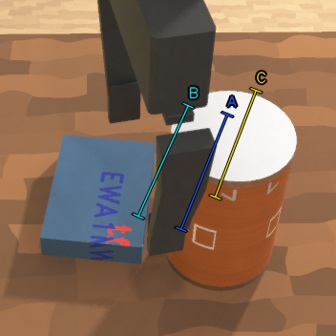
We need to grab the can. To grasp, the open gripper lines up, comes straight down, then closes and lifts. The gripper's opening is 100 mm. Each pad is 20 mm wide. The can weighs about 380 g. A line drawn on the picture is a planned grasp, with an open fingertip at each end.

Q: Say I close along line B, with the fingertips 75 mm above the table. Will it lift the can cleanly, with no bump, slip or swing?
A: No.
